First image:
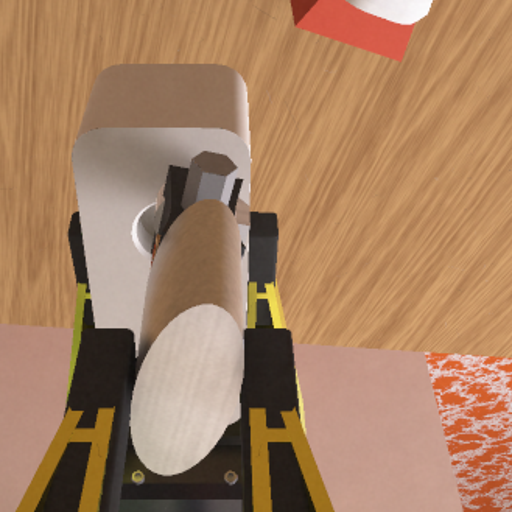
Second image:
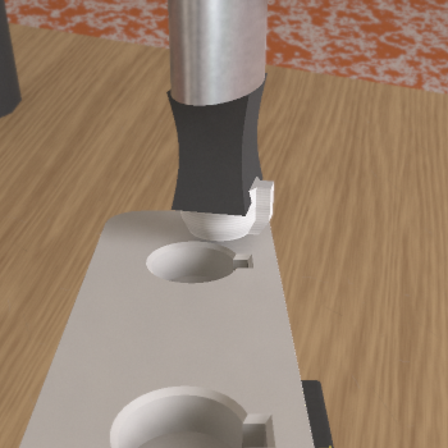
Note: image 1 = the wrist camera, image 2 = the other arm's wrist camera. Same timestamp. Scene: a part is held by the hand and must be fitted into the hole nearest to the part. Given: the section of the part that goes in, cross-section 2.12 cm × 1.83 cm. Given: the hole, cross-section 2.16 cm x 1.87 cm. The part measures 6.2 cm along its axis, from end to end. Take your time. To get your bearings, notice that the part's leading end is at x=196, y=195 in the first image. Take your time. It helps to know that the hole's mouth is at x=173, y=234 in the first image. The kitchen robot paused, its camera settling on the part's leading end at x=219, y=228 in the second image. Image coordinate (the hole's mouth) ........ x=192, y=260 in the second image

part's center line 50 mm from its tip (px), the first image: x=188, y=347
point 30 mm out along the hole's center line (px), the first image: x=166, y=316
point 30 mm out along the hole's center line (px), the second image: x=190, y=123
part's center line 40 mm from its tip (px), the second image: x=220, y=47
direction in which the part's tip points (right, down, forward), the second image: [0.00, 0.86, 0.51]
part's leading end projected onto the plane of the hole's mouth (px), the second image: x=219, y=236
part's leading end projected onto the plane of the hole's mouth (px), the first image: x=196, y=190
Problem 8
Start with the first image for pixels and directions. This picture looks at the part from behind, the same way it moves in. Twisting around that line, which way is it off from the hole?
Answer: Clockwise.
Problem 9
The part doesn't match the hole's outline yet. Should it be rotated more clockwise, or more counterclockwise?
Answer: It should be rotated more counterclockwise.
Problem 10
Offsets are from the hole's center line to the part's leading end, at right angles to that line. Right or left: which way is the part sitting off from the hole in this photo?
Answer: right
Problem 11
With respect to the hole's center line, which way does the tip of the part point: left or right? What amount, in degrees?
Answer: 0°
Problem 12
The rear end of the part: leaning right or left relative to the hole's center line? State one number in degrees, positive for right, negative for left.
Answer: 0
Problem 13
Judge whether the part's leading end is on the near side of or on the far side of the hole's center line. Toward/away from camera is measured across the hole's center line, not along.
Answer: near side
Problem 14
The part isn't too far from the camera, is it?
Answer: No, it isn't.
